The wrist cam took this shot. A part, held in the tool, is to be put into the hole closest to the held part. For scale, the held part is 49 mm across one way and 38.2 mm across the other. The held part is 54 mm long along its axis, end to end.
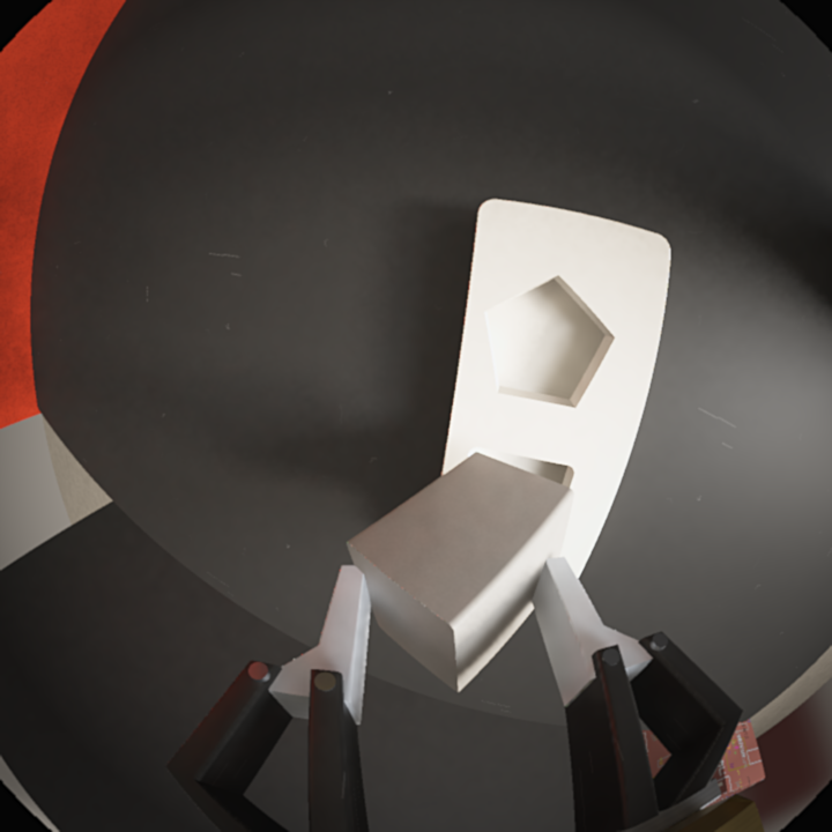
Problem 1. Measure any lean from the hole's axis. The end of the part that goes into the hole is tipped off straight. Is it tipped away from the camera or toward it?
toward

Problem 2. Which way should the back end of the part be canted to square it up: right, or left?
It should be canted right.

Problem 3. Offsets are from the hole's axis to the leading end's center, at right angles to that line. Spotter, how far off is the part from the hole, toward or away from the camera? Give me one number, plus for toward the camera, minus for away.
+6 mm

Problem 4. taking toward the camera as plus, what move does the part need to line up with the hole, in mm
-6 mm

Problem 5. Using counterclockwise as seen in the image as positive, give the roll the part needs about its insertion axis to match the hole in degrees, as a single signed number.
-7

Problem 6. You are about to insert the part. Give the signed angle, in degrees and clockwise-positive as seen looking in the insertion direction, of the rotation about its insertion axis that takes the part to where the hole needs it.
+7°

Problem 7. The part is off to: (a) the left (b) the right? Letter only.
b
